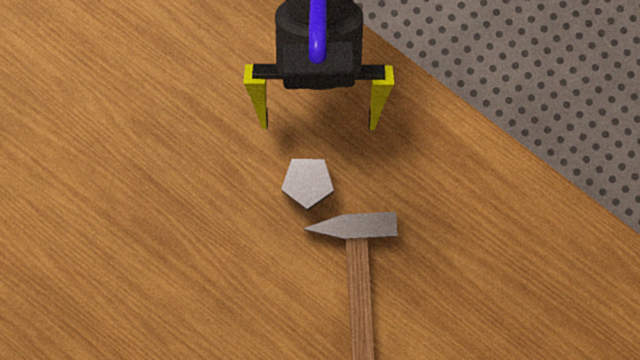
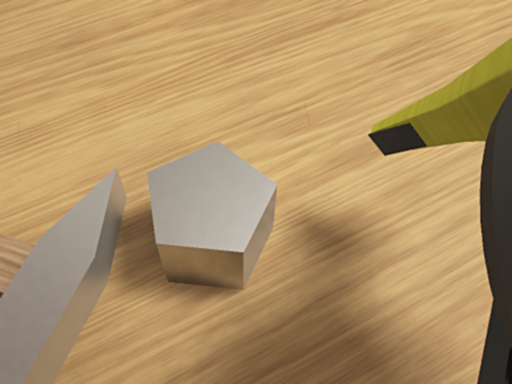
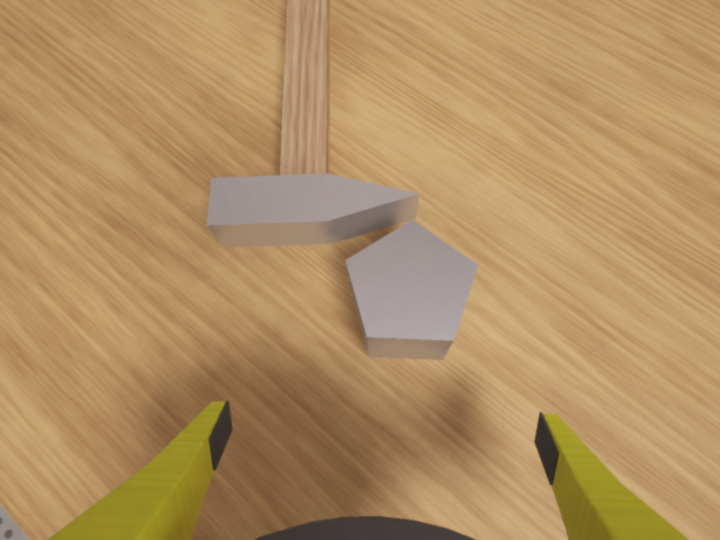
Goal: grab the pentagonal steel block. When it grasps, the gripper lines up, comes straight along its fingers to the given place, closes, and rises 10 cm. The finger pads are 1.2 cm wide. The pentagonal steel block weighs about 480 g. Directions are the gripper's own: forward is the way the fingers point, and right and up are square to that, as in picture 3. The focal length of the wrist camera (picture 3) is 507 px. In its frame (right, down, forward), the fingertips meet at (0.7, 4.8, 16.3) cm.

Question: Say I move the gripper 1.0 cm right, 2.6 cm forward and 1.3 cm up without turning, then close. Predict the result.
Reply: The fingers miss it, and close on air.

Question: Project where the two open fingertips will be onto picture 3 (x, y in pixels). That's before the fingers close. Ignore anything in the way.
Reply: (275, 340) and (552, 349)

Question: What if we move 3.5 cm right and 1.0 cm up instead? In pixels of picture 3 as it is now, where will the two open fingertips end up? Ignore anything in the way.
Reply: (337, 393) and (658, 405)

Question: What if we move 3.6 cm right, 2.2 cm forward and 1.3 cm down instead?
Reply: (345, 408) and (615, 418)

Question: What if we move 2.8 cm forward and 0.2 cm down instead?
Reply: (252, 369) and (515, 378)
